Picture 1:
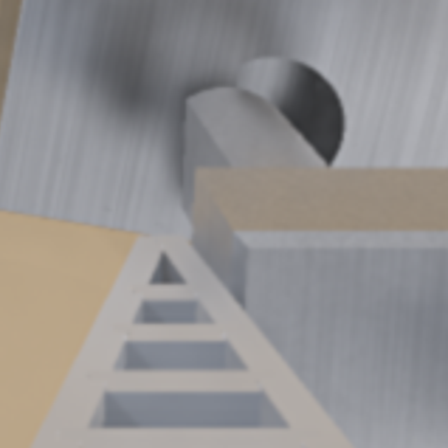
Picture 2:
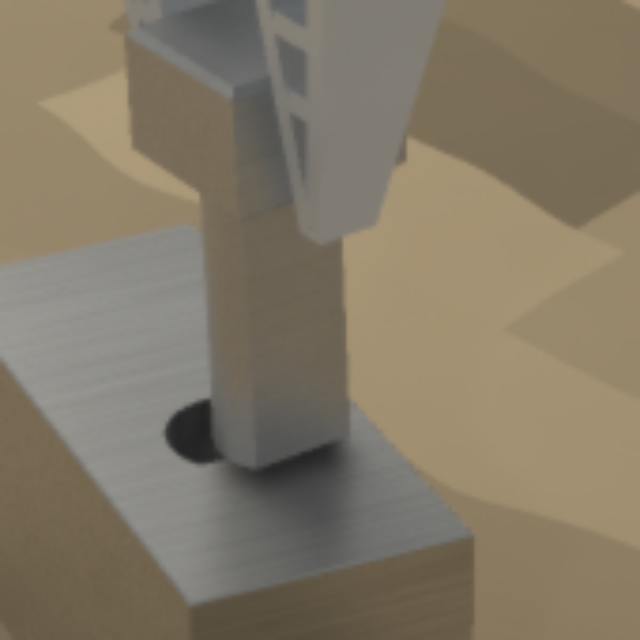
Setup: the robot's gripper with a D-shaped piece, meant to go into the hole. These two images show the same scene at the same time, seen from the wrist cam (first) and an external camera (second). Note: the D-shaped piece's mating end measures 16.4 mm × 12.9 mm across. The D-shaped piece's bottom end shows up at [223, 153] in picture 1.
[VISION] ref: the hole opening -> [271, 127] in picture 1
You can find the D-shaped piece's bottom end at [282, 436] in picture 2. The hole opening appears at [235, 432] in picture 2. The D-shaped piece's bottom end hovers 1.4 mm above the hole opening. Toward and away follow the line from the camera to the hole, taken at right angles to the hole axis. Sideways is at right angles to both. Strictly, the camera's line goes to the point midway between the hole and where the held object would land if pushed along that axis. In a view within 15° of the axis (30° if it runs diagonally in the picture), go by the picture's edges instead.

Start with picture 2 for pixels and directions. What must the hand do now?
Swing the D-shaped piece's back end 2° right, pivoting on its tip. Twist it 9° clockwise, as seen from its back end. Shift the D-shaped piece 5.6 mm left and 3.3 mm to the far side. Then push it straight in.

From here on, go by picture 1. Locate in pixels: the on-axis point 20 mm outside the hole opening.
[311, 188]

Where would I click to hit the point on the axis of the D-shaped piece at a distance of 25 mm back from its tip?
[278, 234]

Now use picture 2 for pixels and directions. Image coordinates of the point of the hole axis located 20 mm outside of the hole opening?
[233, 289]

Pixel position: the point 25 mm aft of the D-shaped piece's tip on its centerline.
[272, 252]

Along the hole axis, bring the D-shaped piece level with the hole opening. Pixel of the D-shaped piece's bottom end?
[282, 446]

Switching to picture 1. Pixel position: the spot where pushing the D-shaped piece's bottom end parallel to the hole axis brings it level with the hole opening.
[221, 149]

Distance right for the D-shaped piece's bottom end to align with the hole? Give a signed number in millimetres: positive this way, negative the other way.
6.4
